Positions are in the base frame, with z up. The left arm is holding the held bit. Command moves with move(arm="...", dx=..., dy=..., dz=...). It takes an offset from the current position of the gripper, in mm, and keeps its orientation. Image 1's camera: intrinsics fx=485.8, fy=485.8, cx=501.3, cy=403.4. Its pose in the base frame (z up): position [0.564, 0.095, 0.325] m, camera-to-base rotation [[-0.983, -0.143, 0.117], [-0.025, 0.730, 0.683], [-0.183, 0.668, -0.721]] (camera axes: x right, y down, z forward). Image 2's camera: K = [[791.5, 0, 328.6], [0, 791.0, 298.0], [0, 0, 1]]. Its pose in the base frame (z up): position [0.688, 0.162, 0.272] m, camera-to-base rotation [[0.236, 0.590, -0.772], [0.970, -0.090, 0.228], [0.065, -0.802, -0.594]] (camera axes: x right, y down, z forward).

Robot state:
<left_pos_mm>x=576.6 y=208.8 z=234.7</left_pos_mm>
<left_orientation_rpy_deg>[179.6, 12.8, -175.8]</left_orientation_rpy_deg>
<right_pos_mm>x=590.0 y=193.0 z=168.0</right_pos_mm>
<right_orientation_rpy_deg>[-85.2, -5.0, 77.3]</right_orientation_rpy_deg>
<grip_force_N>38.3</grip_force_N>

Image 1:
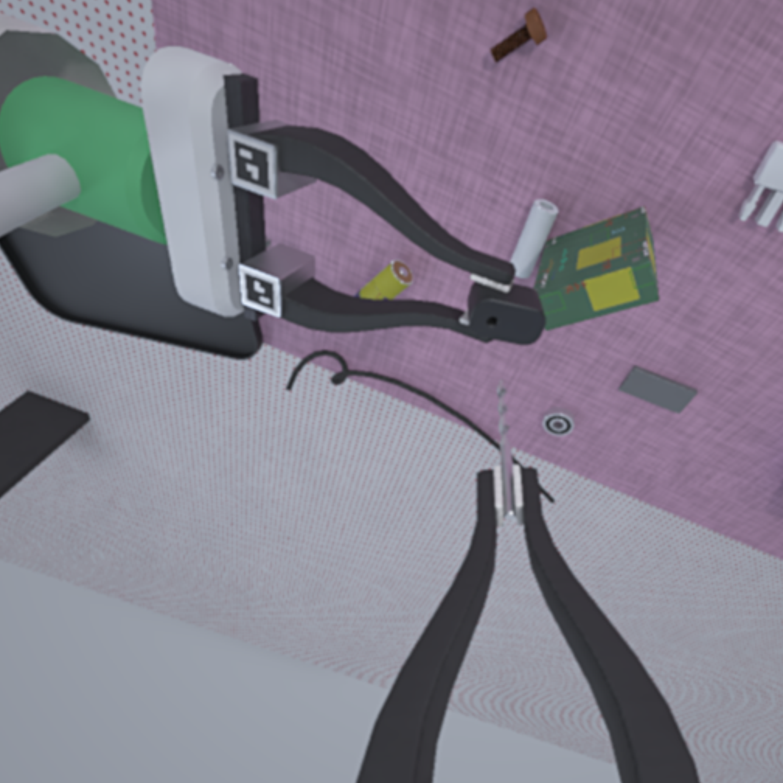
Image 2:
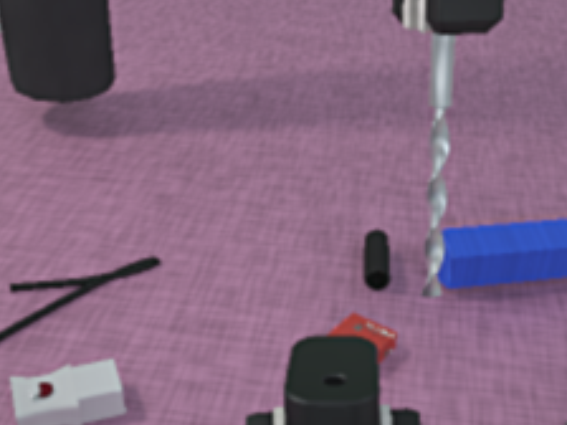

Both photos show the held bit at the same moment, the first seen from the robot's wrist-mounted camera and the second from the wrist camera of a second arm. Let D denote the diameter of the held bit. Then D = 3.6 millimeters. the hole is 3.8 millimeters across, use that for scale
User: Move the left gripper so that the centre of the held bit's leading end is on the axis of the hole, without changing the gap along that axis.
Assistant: move(arm="left", dx=2.4, dy=-18.0, dz=0.6)
